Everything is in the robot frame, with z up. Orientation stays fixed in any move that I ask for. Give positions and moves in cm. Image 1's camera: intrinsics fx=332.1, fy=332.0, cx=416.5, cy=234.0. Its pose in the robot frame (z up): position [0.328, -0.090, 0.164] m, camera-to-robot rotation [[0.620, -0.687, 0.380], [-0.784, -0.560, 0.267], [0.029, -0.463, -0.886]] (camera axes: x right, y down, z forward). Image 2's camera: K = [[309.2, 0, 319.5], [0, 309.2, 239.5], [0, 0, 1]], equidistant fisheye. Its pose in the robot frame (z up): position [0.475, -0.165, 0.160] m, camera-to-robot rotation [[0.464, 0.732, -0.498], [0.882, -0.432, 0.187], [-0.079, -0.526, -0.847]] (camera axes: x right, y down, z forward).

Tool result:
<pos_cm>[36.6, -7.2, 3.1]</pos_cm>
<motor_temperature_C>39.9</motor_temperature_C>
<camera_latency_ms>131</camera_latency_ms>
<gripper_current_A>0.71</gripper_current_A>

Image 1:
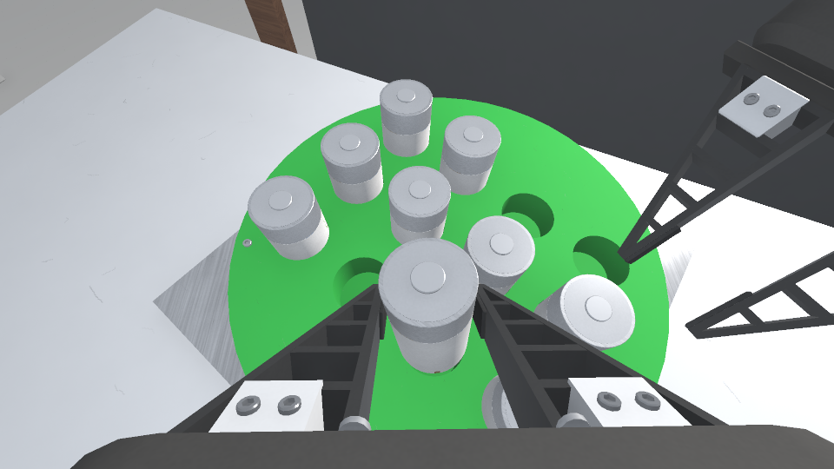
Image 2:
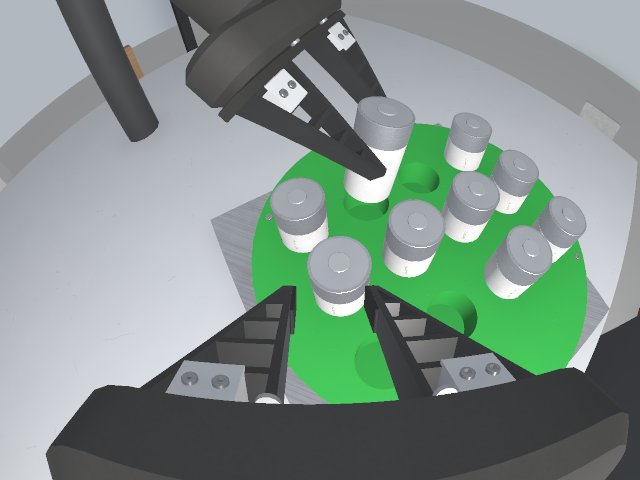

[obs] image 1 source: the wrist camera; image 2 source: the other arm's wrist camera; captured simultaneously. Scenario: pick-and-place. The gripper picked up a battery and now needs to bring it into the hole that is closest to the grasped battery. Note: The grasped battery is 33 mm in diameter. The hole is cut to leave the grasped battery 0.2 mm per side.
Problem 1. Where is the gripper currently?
[36.6, -7.2, 3.1]
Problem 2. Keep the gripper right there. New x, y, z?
[36.6, -7.2, 3.1]
